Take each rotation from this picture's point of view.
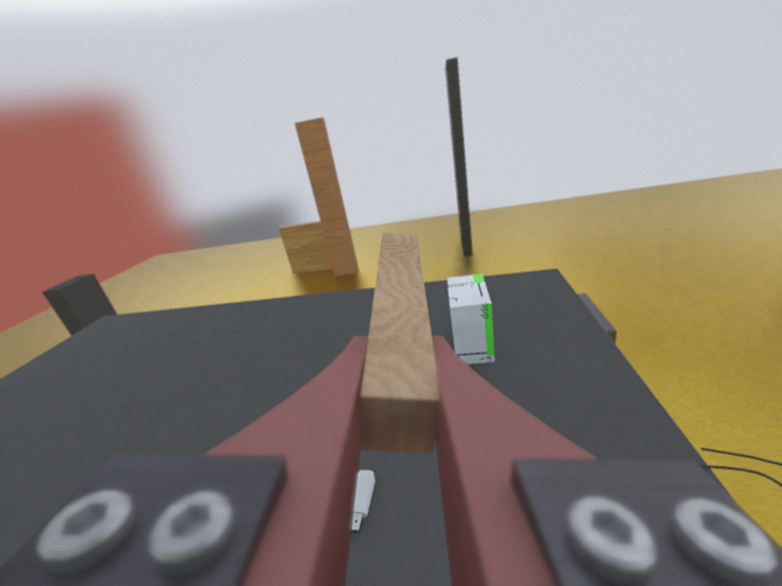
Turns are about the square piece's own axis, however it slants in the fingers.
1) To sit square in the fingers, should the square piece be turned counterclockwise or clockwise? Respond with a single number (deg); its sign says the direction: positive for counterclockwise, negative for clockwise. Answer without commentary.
3.1
